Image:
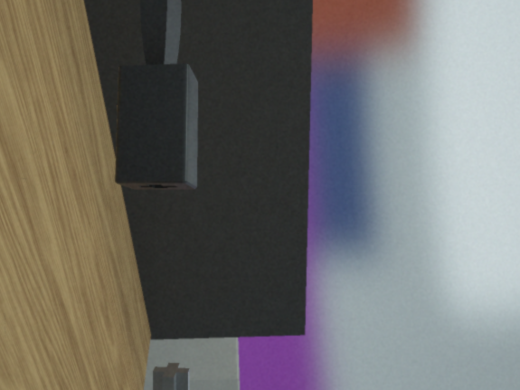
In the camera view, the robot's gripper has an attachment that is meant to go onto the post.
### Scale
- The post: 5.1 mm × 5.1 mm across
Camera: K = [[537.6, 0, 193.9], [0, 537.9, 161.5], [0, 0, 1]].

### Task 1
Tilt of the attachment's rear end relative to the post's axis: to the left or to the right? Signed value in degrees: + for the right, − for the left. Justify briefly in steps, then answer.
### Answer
Leading end at (157, 186)
20 mm back along its center line: (160, 53)
If it were straight, that would be at (157, 48)
The difference has a component of 3.1 px to the right
At about 6.8 px/mm, that's 3.1 / 6.8 = 0.5 mm
Its rear end leans asin(0.5 / 20) = 1° that way, so its leading end points to the left
Answer: +1
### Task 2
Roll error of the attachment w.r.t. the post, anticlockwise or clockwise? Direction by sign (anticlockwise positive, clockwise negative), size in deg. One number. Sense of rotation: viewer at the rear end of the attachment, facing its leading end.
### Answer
-2
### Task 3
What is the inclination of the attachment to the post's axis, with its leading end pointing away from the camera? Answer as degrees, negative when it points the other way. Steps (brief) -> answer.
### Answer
Leading end at (157, 186)
20 mm back along its center line: (160, 53)
If it were straight, that would be at (157, 48)
The difference has a component of 4.0 px further from the camera
At about 1.27 px/mm, that's 4.0 / 1.27 = 3.1 mm
Its rear end leans asin(3.1 / 20) = 9° that way, so its leading end points nearer to the camera
Answer: -9
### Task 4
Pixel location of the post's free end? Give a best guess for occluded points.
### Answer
(171, 369)
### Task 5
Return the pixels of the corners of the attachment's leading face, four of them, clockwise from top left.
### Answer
(113, 183), (186, 182), (197, 189), (132, 189)
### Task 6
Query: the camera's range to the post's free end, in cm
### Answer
8.4 cm
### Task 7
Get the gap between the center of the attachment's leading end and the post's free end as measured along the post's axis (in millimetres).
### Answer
26.6 mm
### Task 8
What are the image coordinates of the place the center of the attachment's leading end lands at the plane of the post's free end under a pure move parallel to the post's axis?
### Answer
(158, 368)
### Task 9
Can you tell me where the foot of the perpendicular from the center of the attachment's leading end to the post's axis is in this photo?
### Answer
(170, 186)
